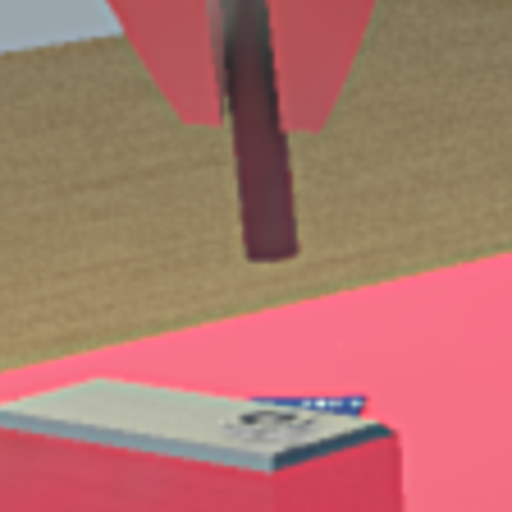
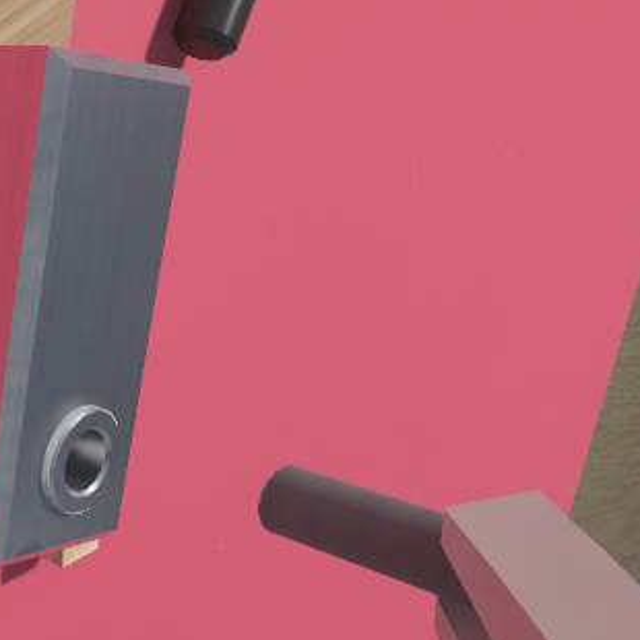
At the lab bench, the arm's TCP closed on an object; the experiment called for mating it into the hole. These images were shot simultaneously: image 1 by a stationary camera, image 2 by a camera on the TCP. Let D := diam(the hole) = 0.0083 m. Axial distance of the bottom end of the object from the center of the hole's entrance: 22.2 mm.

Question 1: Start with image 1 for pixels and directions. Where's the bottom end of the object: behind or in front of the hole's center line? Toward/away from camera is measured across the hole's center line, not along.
behind

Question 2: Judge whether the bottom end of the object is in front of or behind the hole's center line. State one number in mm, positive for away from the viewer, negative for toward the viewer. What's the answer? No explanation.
+4.8

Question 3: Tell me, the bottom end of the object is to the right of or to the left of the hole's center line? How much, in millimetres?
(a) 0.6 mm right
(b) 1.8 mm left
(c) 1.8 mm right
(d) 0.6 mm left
c

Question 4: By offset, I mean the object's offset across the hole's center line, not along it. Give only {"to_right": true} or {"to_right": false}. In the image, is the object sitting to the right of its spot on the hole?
{"to_right": true}

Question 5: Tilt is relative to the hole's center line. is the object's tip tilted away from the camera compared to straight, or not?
yes

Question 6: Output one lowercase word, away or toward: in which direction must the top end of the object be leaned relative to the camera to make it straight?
away

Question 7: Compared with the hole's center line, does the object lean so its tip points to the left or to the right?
right

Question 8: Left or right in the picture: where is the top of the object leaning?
Left
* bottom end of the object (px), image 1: [272, 257]
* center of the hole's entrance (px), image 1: [269, 417]
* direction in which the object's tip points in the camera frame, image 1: [0.08, 0.94, 0.32]
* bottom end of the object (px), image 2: [276, 496]
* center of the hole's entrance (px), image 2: [88, 462]
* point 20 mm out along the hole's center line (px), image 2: [233, 513]
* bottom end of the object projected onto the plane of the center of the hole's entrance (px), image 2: [113, 442]
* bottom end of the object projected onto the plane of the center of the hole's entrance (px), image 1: [281, 409]

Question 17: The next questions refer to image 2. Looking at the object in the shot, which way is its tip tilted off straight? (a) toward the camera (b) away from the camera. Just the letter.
b
